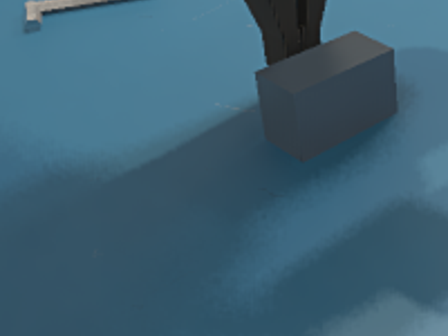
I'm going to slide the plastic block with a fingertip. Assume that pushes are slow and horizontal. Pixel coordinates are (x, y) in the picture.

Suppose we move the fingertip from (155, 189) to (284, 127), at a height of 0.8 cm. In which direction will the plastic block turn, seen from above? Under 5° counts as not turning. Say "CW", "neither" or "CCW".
neither
